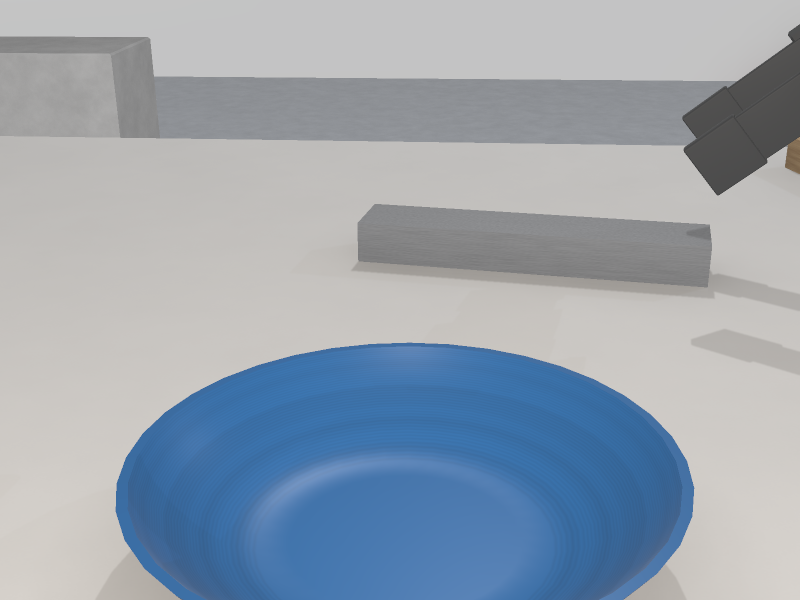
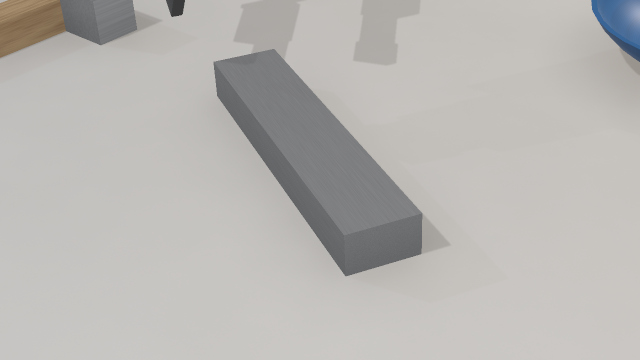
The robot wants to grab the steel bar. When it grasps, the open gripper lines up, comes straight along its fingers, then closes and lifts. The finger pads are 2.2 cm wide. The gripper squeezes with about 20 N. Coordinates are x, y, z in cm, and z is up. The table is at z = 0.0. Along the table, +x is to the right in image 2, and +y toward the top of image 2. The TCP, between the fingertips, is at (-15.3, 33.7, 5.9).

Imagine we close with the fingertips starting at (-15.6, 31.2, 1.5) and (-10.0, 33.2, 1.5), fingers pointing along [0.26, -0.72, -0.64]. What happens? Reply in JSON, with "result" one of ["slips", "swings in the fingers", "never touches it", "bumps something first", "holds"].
{"result": "bumps something first"}
